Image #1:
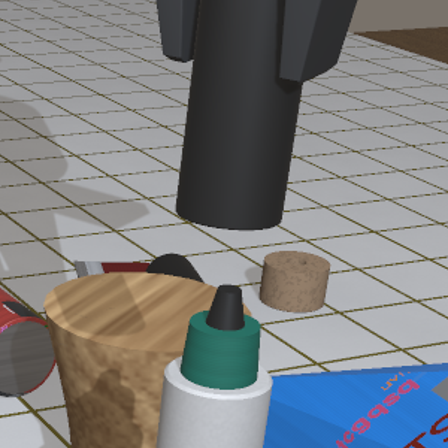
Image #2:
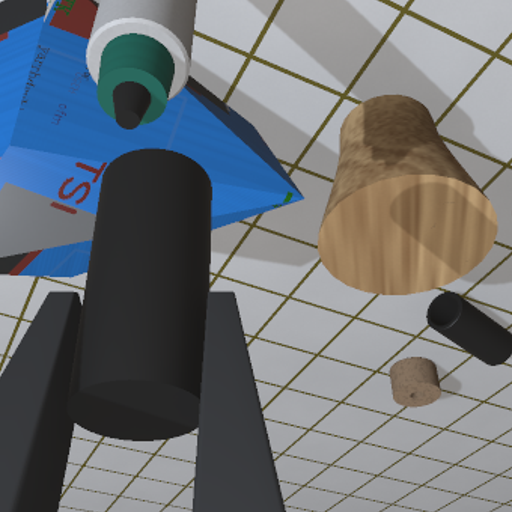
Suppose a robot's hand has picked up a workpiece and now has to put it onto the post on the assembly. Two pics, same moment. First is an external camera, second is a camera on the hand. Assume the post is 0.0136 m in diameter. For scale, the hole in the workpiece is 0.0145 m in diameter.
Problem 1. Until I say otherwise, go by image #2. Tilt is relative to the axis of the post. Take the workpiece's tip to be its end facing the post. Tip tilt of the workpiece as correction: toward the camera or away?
As correction, the tip should be tilted 3.0° away from the camera.
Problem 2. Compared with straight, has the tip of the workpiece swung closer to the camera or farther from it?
closer
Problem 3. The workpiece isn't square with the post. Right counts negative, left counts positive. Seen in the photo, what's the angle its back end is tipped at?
-2.0°
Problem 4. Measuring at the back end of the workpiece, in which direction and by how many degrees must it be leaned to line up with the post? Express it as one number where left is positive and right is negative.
+2.0°
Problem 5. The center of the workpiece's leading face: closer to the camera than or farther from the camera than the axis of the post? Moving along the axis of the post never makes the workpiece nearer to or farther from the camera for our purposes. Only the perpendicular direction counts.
farther
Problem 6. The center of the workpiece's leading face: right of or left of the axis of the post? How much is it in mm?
right, 6.6 mm
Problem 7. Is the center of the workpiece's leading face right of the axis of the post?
yes
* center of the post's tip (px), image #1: x=229, y=288
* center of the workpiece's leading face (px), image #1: x=227, y=216
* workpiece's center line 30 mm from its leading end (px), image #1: x=252, y=35
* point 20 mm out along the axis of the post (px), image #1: x=244, y=174
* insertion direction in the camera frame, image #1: [-0.03, 0.88, 0.48]
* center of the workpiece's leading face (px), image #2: x=157, y=187
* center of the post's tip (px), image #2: x=127, y=120
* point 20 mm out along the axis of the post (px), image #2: x=112, y=203
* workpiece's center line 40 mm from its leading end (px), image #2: x=137, y=408
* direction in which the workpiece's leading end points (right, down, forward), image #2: [-0.02, -0.79, 0.61]
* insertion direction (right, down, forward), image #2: [0.00, -0.75, 0.66]
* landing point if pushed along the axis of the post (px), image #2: x=162, y=147
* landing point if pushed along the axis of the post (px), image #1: x=220, y=272
